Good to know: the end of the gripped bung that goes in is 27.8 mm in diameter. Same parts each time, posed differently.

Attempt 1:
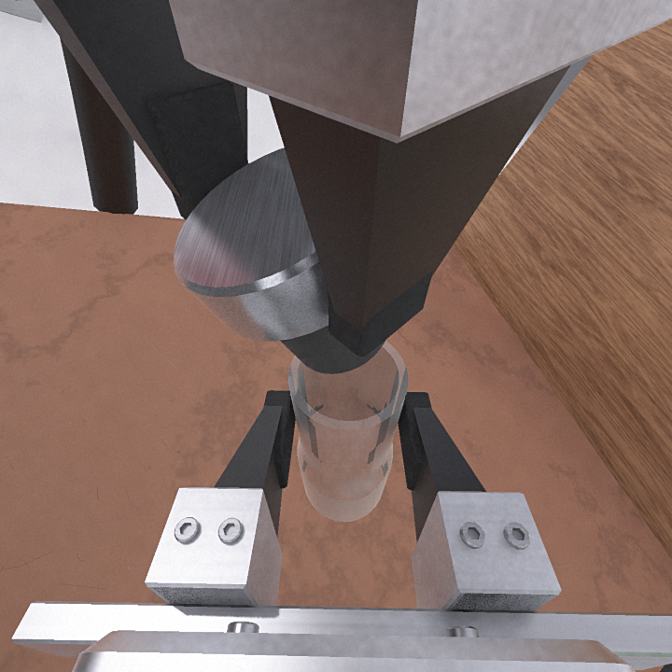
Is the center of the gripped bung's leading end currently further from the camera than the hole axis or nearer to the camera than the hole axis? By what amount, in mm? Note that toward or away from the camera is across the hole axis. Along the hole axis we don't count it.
further, 3.1 mm

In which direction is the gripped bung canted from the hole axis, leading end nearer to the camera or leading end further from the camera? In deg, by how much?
further, 5°

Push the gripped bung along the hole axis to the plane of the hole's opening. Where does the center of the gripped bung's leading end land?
[340, 364]

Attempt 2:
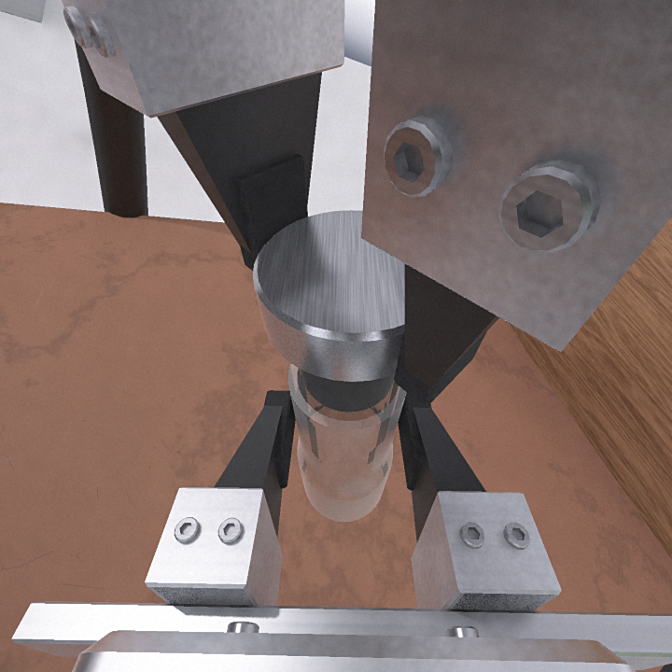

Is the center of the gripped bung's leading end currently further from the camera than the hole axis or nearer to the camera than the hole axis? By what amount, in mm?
0.0 mm

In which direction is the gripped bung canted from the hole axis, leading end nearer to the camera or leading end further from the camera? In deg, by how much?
0°

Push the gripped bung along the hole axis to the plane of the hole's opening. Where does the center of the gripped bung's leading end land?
[348, 374]

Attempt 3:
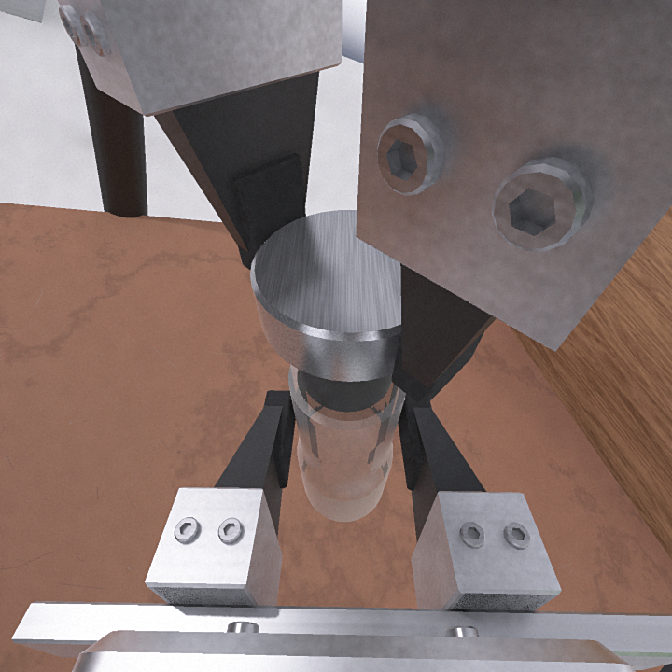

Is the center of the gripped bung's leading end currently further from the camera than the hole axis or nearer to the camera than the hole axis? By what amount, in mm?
nearer, 0.1 mm

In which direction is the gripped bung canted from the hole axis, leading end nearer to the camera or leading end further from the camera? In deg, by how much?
0°

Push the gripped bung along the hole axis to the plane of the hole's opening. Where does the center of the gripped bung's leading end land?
[346, 374]

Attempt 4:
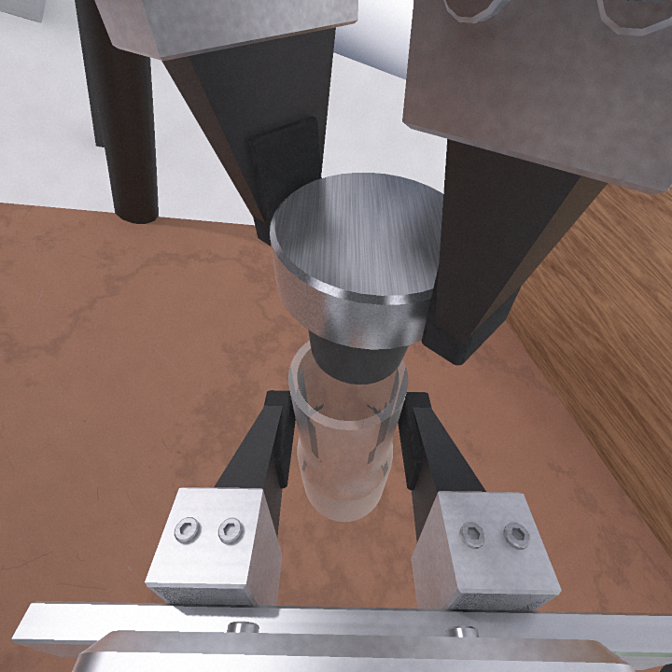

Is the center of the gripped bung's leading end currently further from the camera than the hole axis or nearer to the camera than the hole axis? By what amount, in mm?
further, 4.5 mm

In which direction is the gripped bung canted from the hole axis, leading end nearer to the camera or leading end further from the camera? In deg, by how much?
further, 2°

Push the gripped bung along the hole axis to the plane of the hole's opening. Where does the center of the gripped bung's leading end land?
[356, 361]

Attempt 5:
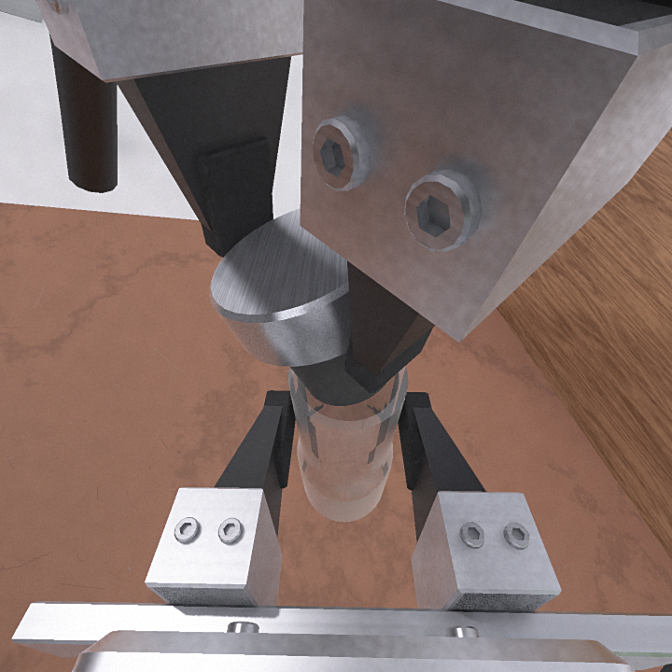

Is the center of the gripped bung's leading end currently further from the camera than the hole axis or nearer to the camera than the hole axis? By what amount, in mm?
0.0 mm

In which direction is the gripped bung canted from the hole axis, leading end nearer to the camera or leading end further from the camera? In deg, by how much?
nearer, 4°

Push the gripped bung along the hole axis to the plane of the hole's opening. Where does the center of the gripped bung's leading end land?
[348, 374]

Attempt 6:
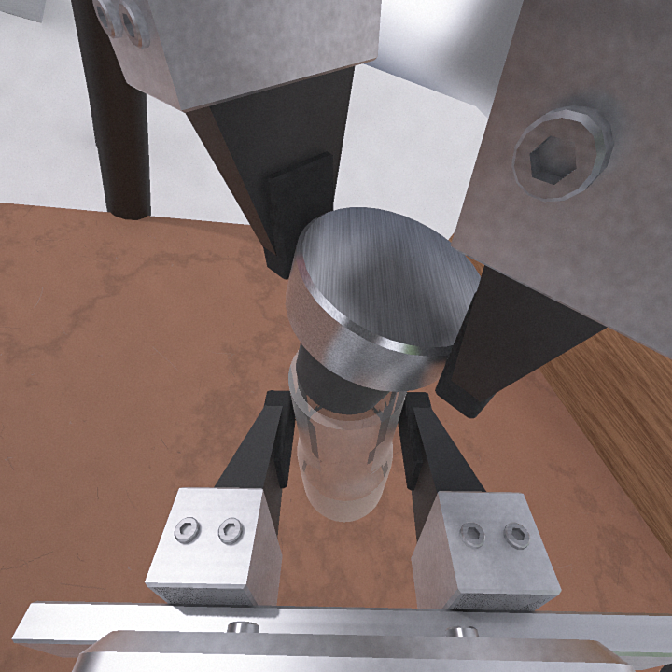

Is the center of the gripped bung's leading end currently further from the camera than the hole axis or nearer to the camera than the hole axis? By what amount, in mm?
nearer, 1.7 mm

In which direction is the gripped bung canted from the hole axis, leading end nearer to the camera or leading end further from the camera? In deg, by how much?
further, 1°

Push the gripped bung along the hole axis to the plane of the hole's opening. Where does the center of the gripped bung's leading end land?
[342, 378]

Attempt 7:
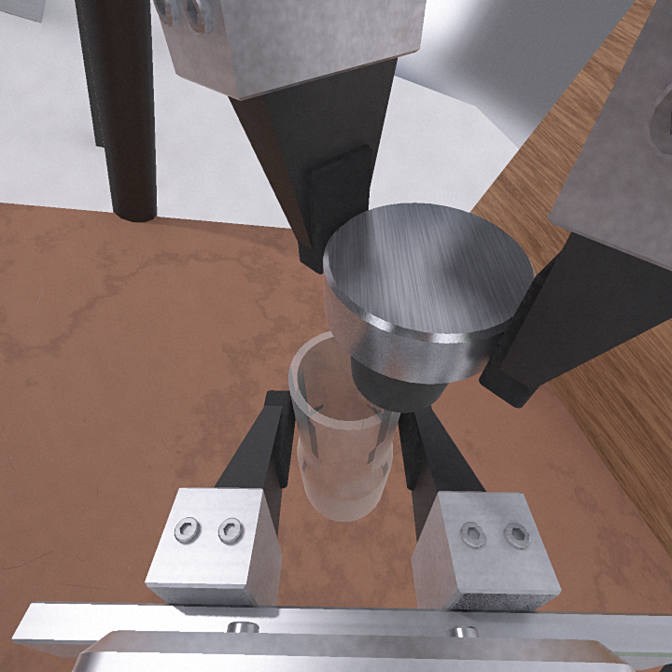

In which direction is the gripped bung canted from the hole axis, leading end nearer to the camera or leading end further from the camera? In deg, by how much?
further, 1°

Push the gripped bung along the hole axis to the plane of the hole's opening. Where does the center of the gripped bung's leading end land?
[396, 378]

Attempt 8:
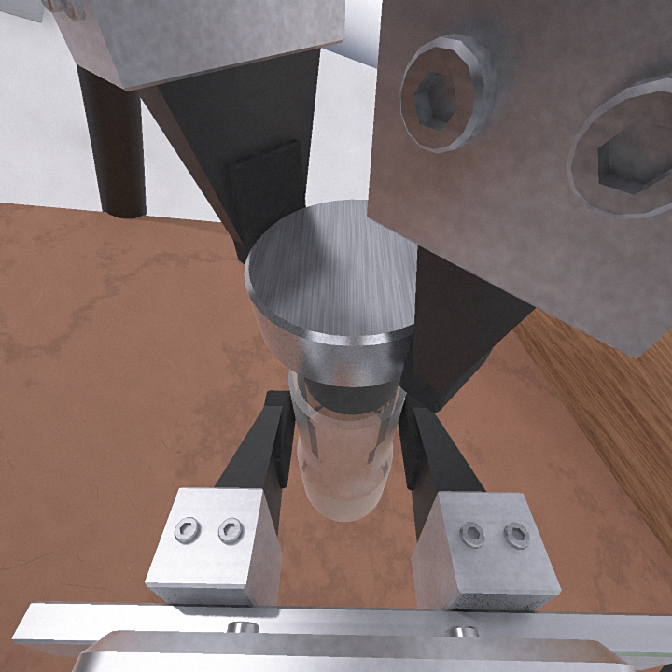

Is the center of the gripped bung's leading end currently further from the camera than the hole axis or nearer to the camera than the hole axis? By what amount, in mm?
nearer, 2.7 mm

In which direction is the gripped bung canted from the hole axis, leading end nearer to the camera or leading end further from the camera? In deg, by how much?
further, 2°

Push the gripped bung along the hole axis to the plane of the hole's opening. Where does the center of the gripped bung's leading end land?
[351, 382]
